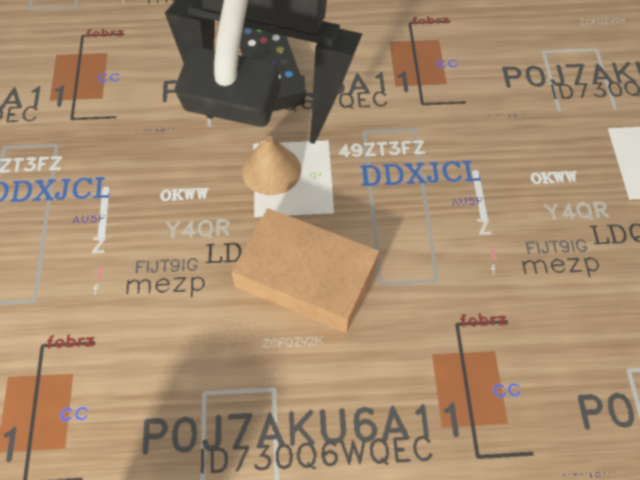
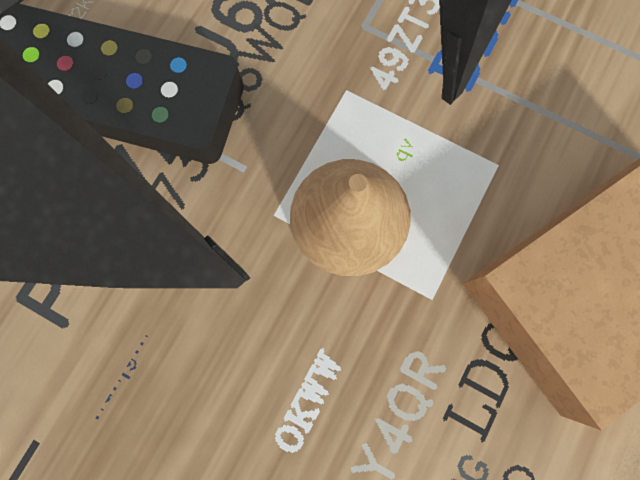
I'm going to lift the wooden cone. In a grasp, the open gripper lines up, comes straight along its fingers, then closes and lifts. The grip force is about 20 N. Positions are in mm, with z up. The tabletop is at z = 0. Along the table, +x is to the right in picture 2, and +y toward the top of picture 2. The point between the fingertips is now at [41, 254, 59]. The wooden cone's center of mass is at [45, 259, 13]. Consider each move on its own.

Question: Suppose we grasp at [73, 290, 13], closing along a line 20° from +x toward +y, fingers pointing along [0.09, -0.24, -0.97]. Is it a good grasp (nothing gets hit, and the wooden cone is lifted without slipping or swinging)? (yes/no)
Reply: no

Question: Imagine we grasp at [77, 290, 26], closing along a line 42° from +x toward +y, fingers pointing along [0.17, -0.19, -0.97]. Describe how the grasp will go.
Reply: A finger hits the wooden cone on the way in.

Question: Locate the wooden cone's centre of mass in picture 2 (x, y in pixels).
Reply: [352, 208]
